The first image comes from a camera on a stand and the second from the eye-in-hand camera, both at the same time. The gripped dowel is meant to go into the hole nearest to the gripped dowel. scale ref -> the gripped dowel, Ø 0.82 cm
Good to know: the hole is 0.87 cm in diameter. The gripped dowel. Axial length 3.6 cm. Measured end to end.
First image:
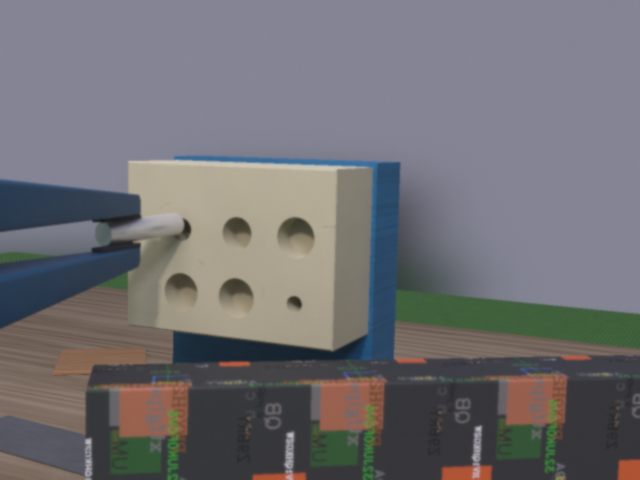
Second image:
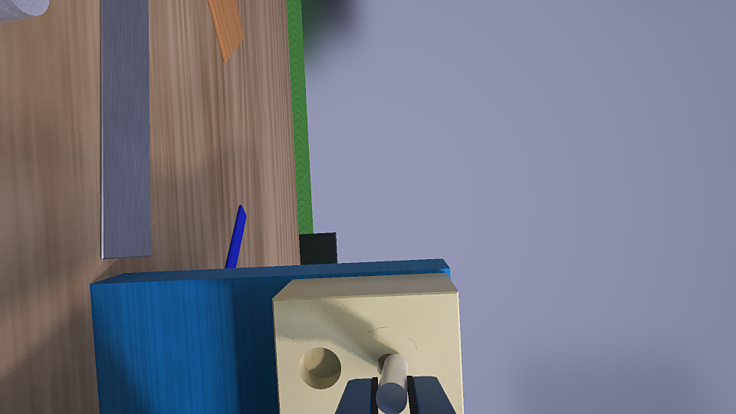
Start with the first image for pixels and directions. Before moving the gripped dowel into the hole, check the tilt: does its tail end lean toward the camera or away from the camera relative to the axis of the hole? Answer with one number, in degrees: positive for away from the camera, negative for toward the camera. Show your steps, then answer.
If it were straight, the gripped dowel would be seen about 34° from end-on
It's seen about 43° from end-on
Its tail end leans 43 - 34 = 9° away from the camera, so its leading end points toward the camera
=> 9
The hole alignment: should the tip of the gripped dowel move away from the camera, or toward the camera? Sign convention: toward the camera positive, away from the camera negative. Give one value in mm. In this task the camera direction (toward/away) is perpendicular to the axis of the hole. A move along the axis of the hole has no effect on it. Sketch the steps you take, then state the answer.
The first image: leading end at (175, 223), hole at (181, 229)
The second image: leading end at (395, 366), hole at (389, 366)
Let g be the gap along the axis, d the offset away from the first image's camera, and s the offset downward in the first image
s ≈ -2.4 mm
In the first image it looks 1.9 mm out along the axis: 0.55 g + 0.84 d + 0.01 s = 1.9
In the second image it looks 0.1 mm out along the axis: 0.36 g - 0.91 d + 0.22 s = 0.1
Solving: g = 2.8 mm, d = 0.4 mm
=> 0.4
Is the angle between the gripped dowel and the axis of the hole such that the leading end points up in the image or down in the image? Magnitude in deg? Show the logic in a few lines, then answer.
Leading end at (175, 223)
30 mm back along its center line: (116, 232)
If it were straight, that would be at (127, 230)
The difference has a component of 0.6 px down in the image
At about 2.9 px/mm, that's 0.6 / 2.9 = 0.2 mm
Its tail end leans asin(0.2 / 30) = 0° that way
=> 0°
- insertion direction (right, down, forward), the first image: [0.41, -0.09, 0.91]
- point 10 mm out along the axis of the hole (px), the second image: (389, 378)
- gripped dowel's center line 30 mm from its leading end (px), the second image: (392, 391)
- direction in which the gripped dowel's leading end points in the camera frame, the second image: [0.09, 0.11, 0.99]
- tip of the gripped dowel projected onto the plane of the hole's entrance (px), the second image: (395, 363)
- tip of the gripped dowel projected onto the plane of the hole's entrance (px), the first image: (179, 223)
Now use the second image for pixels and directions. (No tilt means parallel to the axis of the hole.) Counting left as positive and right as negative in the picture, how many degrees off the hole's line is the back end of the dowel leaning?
2°
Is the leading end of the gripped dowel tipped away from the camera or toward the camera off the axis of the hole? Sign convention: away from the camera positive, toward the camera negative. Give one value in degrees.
9
